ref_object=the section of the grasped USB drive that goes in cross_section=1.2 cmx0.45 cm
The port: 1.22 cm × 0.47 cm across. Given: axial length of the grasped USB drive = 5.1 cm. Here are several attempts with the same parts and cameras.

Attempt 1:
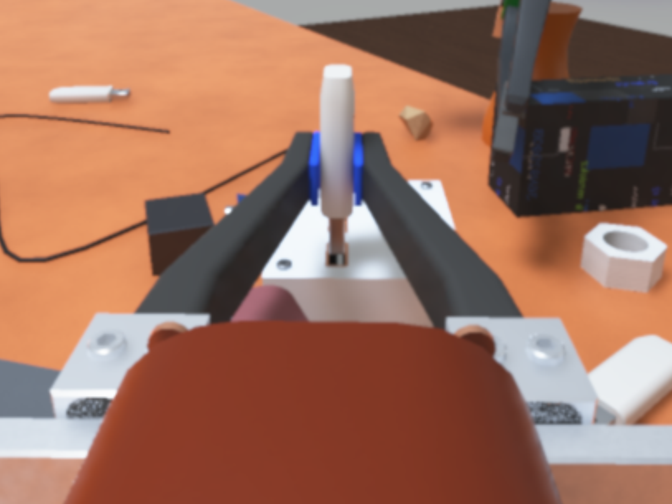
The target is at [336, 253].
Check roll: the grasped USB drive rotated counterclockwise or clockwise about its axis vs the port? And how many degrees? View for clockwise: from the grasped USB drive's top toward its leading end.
0°

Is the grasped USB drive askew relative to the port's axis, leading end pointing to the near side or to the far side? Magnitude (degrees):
0°

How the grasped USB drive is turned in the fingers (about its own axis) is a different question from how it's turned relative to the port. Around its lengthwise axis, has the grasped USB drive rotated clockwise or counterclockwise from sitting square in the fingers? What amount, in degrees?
0°

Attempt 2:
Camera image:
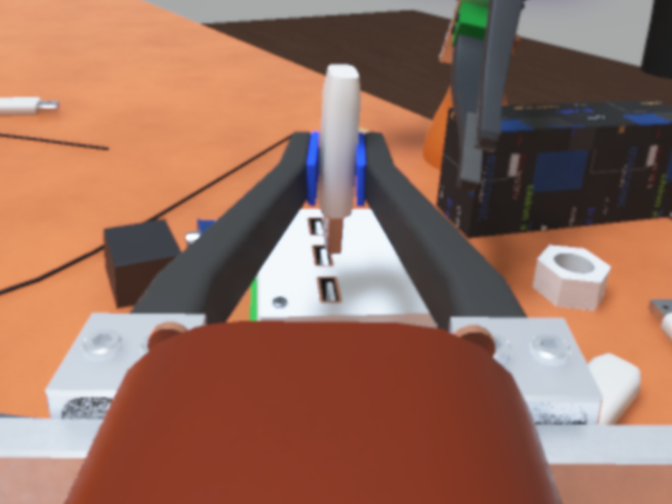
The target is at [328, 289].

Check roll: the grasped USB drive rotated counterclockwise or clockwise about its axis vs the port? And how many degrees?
0°

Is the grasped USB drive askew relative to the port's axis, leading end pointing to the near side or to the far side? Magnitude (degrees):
0°

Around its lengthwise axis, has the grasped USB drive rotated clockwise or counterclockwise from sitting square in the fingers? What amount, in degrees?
8° counterclockwise

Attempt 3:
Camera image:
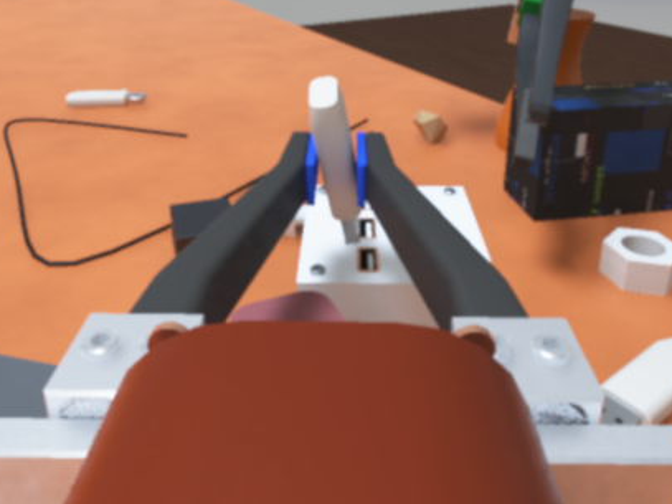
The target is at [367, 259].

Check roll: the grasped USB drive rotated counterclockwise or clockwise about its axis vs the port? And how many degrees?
0°

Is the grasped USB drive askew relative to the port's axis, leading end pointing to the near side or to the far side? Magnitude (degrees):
19° to the far side

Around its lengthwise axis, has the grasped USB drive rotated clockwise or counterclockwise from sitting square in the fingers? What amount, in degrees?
1° counterclockwise
